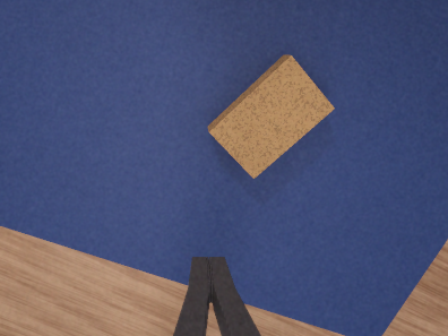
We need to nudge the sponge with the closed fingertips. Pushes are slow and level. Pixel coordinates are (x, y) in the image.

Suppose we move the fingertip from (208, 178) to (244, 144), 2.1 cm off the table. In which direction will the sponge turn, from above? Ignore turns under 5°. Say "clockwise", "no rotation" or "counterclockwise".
no rotation
